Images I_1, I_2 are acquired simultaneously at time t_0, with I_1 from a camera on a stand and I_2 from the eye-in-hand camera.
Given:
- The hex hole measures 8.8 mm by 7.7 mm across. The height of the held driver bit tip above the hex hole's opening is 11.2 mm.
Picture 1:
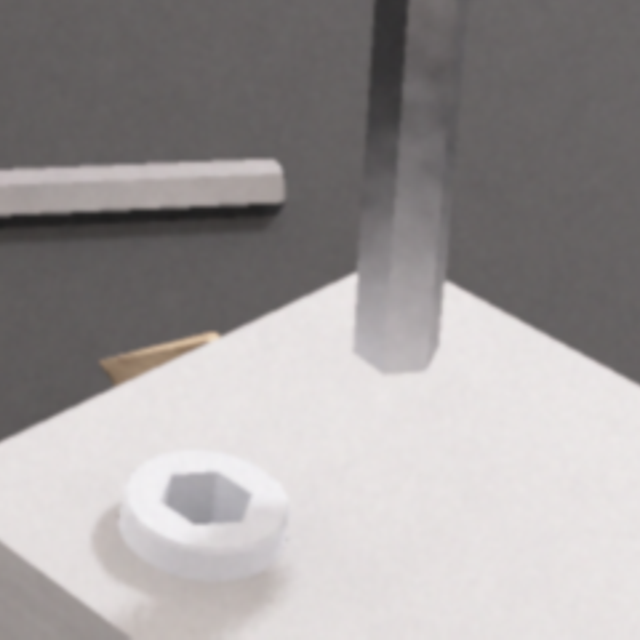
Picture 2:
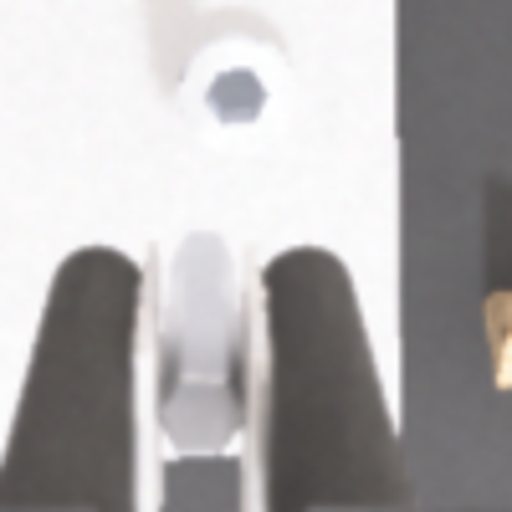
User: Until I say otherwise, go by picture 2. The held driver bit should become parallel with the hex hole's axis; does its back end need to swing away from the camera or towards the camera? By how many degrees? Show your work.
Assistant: Leading end at (202, 257)
50 mm back along its center line: (201, 371)
If it were straight, that would be at (203, 429)
The difference has a component of 56.2 px towards the camera
At about 9.74 px/mm, that's 56.2 / 9.74 = 5.8 mm
Its back end leans asin(5.8 / 50) = 7° that way, so its leading end points away from the camera
Answer: Away, 7°

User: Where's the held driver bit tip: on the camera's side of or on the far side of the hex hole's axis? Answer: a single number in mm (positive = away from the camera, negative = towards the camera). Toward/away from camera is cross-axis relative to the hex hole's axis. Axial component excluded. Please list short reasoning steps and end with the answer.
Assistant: Picture 2: leading end at (202, 257), hex hole at (237, 96)
Picture 1: leading end at (395, 353), hex hole at (206, 497)
Let g be the gap along the axis, d the offset away from picture 2's camera, and s the offset to the right in picture 2
s ≈ -5.2 mm
In picture 2 it looks 19.4 mm out along the axis: 0.22 g + 0.97 d + 0.06 s = 19.4
In picture 1 it looks 15.1 mm out along the axis: 0.81 g + 0.45 d + 0.38 s = 15.1
Solving: g = 11.2 mm, d = 17.8 mm
Answer: 17.8

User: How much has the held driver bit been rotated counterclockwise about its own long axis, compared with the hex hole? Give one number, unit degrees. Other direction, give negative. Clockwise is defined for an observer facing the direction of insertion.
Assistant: -7

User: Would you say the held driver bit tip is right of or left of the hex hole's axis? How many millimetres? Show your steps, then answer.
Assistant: Leading end at (202, 257), hex hole at (237, 96)
Gap along the axis ≈ 11.2 mm
Pushed straight in, it lands at (202, 230)
Its miss has a component of 39.9 px left
Scale that way ≈ 7.66 px/mm
Offset = 39.9 / 7.66 = 5.2 mm
Answer: Left, 5.2 mm
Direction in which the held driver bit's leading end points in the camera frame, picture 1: [0.00, 0.88, 0.48]
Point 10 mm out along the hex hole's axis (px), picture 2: (238, 115)
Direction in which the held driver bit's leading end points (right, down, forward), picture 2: [0.01, -0.23, 0.97]
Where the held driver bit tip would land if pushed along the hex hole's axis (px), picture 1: (379, 455)
